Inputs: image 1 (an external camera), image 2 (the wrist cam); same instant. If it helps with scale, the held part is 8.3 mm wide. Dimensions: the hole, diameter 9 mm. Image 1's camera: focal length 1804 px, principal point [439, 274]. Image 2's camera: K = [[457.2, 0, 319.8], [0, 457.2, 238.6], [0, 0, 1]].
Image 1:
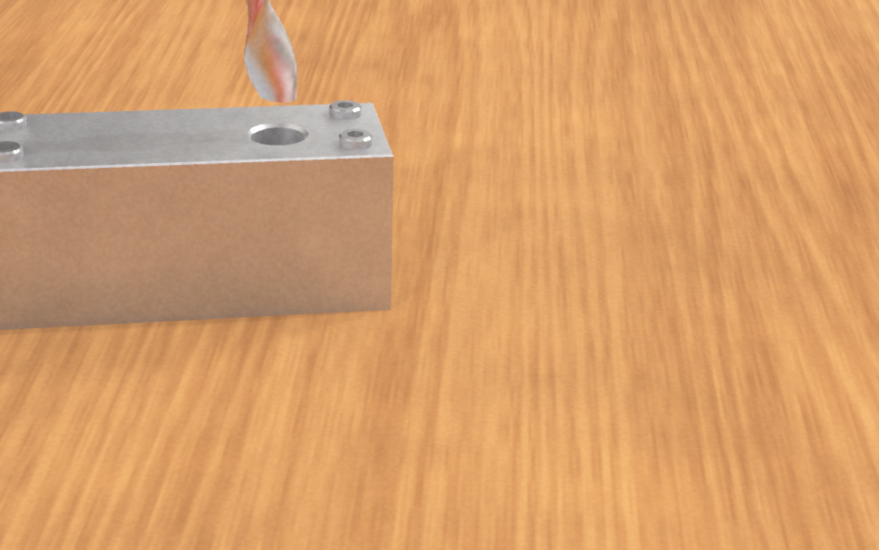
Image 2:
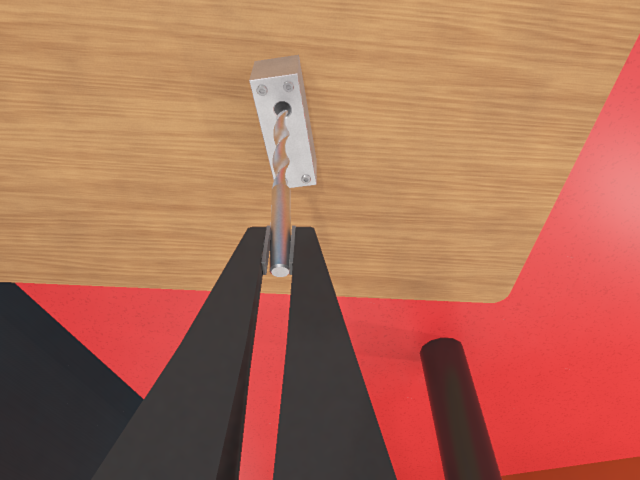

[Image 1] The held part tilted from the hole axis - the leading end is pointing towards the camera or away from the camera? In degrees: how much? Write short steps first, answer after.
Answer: If it were straight, the held part would be seen about 70° from end-on
It's seen about 69° from end-on
Its tail end leans 70 - 69 = 1° towards the camera, so its leading end points away from the camera
=> Away, 1 degree

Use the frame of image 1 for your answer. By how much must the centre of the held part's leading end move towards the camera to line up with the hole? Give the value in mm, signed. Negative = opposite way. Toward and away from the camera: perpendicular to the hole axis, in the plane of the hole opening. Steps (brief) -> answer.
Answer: Image 1: leading end at [277, 96], hole at [277, 134]
Image 2: leading end at [281, 115], hole at [282, 109]
Let g be the gap along the axis, d the offset away from image 1's camera, and s the offset to the right in image 1
s ≈ 0.0 mm
In image 1 it looks 6.1 mm out along the axis: 0.93 g + 0.36 d = 6.1
In image 2 it looks 0.0 mm across the axis (right is positive): -0.97 d - 0.23 s = 0.0
Solving: g = 6.6 mm, d = 0.0 mm
=> 0.0

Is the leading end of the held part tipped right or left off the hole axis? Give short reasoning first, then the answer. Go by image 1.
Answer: Leading end at [277, 96]
10 mm back along its center line: [265, 39]
If it were straight, that would be at [276, 38]
The difference has a component of 11.0 px left
At about 6.22 px/mm, that's 11.0 / 6.22 = 1.8 mm
Its tail end leans asin(1.8 / 10) = 10° that way, so its leading end points right
=> Right
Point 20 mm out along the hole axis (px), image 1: [276, 17]
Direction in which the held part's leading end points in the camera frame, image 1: [0.15, 0.87, 0.47]
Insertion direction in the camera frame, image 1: [-0.03, 0.90, 0.43]
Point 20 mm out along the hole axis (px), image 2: [280, 127]
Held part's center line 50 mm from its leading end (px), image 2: [281, 182]
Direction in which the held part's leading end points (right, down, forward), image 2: [-0.05, -0.77, 0.64]
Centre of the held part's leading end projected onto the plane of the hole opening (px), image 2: [282, 109]
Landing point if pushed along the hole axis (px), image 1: [277, 134]
